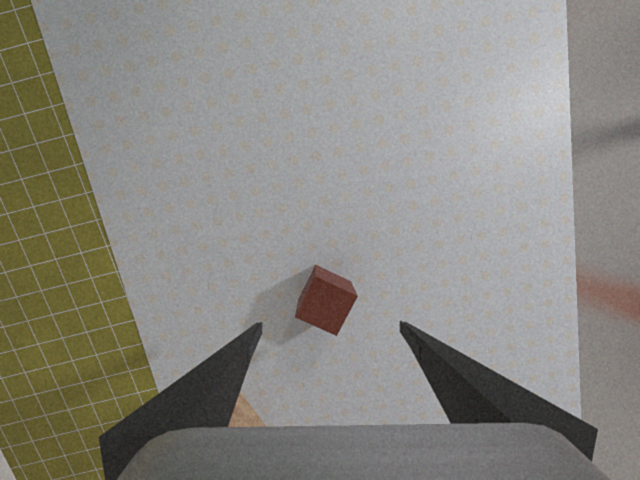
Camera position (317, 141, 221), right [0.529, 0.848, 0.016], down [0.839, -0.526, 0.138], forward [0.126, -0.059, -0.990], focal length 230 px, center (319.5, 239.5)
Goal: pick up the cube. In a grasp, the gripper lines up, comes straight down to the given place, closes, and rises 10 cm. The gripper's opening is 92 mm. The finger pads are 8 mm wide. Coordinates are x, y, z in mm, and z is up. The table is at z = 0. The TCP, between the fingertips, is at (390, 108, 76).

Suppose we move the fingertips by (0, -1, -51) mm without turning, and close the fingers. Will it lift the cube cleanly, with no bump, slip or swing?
Yes

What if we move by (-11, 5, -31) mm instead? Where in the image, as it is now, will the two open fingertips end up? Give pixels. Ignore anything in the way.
(268, 292) and (383, 292)

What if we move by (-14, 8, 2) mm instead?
(260, 305) and (400, 304)

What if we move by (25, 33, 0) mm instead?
(324, 331) and (459, 330)
